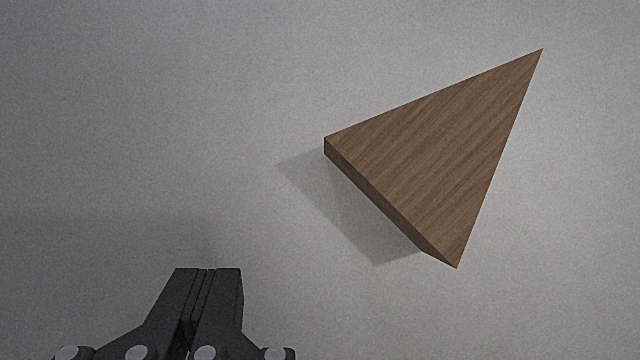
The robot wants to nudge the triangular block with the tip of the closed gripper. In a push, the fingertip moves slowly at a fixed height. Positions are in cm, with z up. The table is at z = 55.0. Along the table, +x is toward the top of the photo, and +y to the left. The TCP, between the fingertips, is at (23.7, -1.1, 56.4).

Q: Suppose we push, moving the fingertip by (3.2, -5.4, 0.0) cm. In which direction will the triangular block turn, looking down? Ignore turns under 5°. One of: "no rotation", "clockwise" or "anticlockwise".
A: no rotation

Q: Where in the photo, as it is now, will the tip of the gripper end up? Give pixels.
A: (397, 175)

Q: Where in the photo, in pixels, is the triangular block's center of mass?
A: (423, 157)

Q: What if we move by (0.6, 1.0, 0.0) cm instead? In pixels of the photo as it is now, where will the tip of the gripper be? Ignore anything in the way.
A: (177, 263)
